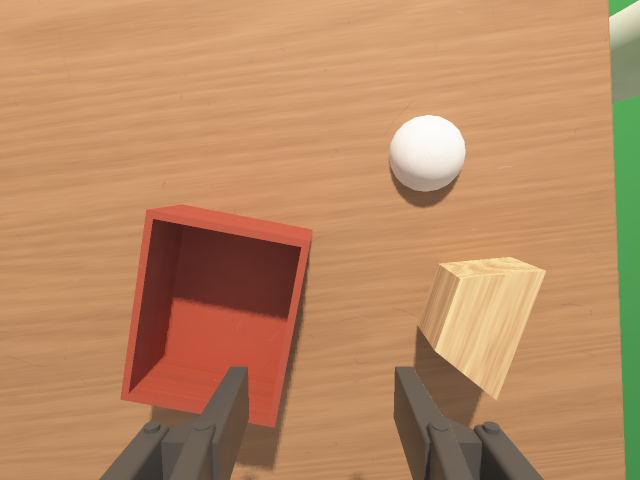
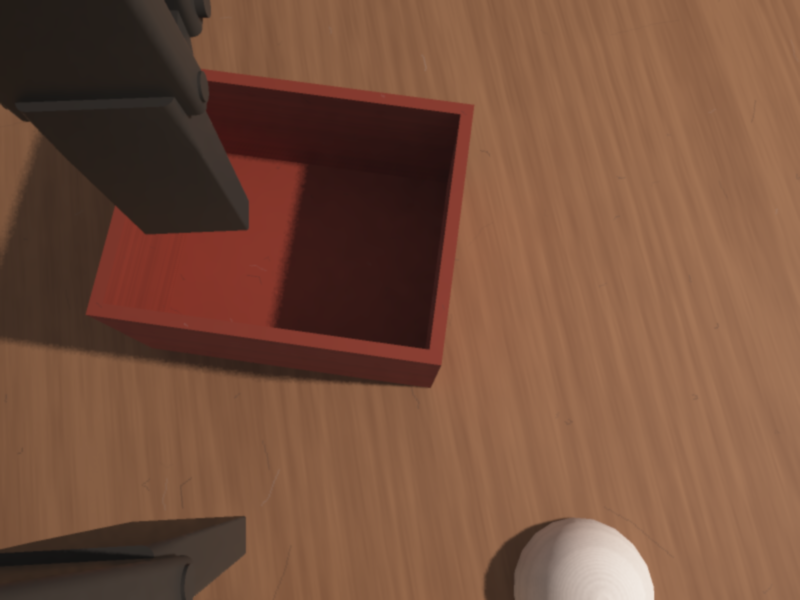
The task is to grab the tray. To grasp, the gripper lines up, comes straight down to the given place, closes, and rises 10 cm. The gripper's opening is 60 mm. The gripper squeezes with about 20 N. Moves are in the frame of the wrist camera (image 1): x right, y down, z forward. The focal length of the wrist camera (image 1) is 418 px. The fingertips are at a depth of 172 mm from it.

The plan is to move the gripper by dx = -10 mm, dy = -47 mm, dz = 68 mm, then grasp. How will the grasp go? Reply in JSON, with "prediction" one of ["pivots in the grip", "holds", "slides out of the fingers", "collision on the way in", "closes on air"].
{"prediction": "holds"}

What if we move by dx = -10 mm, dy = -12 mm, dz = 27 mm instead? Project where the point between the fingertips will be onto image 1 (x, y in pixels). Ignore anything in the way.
(299, 346)

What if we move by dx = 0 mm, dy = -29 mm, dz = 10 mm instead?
(321, 317)

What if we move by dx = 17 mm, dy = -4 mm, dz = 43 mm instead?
(353, 354)

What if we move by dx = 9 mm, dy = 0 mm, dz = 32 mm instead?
(339, 368)

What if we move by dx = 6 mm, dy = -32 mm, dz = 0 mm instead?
(336, 314)

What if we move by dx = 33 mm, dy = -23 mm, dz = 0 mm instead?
(400, 337)

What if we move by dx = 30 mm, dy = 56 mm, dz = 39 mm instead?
(380, 474)

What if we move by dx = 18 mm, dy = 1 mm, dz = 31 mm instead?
(358, 370)
